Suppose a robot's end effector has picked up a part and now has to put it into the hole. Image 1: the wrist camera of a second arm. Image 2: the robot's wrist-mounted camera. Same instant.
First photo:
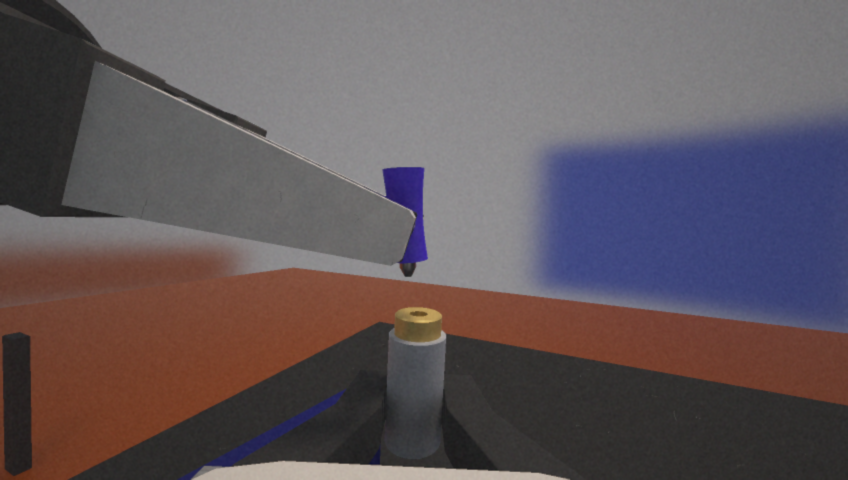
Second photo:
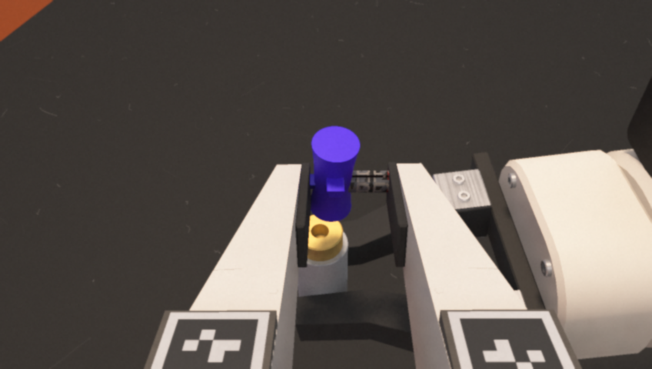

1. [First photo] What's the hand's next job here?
Swing the part's tail end 5.1° right and 3.5° away from the camera, pivoting on its tip. Move the part 3.5 mm right and 2.8 mm away from the camera. Then guide it straight in.
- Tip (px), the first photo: (408, 276)
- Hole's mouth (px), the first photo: (418, 313)
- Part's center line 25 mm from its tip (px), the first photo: (404, 186)
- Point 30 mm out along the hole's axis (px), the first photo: (423, 210)
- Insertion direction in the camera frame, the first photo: [-0.05, 1.00, 0.07]
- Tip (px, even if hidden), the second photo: (329, 214)
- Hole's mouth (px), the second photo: (319, 231)
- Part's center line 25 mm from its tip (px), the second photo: (334, 156)
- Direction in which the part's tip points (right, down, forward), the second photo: [-0.05, 0.61, 0.79]
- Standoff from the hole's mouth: 11.4 mm
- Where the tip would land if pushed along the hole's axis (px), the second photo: (330, 239)
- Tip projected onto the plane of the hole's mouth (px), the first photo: (406, 315)

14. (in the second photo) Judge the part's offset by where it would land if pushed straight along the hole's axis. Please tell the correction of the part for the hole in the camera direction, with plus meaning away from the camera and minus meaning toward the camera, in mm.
+3.3 mm

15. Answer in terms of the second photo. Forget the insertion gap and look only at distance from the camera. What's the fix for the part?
Move it away from the camera.
